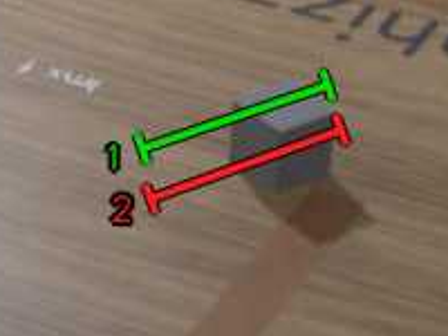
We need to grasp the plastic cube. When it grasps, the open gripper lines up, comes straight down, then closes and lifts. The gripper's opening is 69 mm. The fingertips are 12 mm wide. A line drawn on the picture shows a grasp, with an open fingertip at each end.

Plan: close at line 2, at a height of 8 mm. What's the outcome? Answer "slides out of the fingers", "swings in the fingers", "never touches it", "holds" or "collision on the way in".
holds
